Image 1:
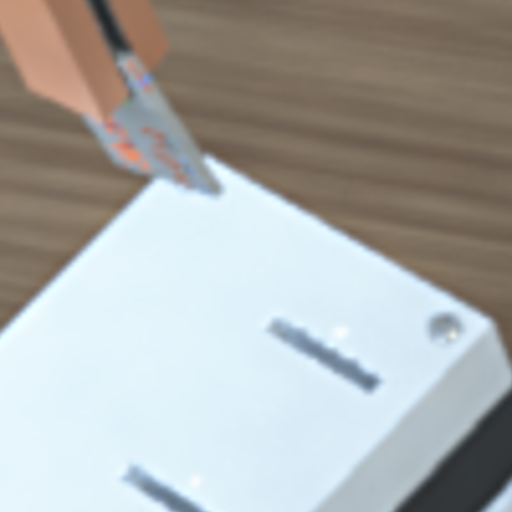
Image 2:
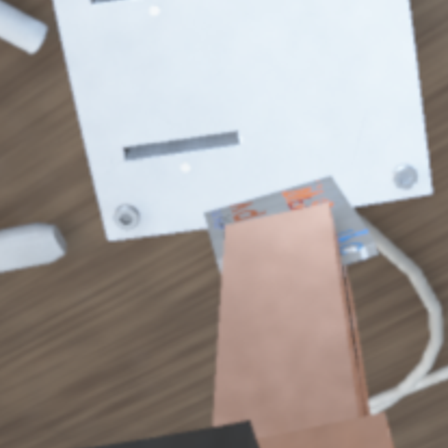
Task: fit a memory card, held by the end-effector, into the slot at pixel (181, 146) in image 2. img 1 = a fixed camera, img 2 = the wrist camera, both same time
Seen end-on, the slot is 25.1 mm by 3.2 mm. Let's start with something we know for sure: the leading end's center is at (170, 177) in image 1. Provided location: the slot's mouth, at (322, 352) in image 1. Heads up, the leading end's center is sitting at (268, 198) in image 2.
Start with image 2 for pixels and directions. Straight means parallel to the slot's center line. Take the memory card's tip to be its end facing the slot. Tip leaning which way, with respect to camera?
Away from the camera.
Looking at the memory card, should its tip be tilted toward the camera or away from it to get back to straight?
toward
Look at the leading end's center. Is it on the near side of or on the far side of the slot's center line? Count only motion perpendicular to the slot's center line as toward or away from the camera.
near side
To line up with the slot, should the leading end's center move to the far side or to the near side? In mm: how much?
6 mm to the far side
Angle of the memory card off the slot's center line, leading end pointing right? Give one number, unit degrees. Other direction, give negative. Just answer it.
-8
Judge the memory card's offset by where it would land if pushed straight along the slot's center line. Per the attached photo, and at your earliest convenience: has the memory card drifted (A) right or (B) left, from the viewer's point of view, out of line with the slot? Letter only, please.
A
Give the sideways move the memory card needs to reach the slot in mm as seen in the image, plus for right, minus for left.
-18 mm
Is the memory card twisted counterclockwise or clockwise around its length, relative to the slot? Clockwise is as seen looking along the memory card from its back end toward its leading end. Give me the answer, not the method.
counterclockwise
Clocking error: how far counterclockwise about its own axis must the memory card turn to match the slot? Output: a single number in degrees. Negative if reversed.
-5
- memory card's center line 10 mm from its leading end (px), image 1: (142, 136)
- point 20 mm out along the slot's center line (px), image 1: (288, 279)
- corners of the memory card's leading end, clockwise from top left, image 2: (203, 212), (331, 174), (333, 185), (206, 222)
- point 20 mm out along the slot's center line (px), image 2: (174, 185)
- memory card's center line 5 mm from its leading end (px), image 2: (273, 208)
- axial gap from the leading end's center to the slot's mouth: 36 mm
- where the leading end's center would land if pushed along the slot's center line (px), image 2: (267, 126)
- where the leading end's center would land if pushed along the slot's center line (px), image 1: (235, 312)
